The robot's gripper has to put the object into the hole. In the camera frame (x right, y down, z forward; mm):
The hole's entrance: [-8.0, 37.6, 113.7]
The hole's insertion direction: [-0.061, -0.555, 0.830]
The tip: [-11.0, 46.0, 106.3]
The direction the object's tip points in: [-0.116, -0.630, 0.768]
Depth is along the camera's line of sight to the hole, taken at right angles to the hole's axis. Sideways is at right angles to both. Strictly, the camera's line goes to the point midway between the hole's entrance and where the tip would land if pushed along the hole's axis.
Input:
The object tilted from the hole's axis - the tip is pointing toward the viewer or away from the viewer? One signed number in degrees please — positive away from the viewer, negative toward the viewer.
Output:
-5
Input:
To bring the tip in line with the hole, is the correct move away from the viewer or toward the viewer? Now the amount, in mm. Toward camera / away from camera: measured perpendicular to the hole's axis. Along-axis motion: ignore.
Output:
toward, 3 mm
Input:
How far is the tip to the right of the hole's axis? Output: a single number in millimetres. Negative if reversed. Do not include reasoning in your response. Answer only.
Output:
-4
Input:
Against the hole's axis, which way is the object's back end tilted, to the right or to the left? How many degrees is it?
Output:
right, 4 deg
